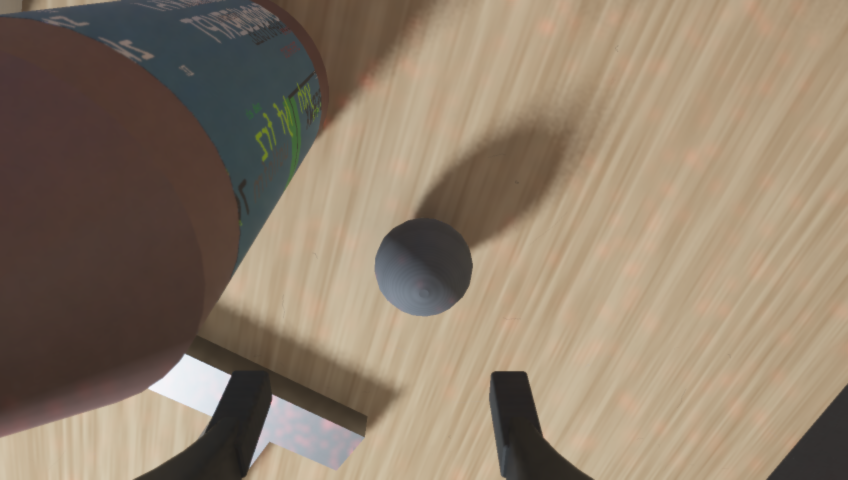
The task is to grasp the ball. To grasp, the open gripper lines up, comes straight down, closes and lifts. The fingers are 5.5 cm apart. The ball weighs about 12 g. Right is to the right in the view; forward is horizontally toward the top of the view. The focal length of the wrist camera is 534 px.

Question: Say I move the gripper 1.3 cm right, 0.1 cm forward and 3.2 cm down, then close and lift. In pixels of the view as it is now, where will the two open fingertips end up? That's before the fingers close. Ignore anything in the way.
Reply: [339, 309] and [520, 310]

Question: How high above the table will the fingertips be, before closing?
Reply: 4.1 cm

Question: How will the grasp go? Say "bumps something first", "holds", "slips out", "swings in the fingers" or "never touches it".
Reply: never touches it
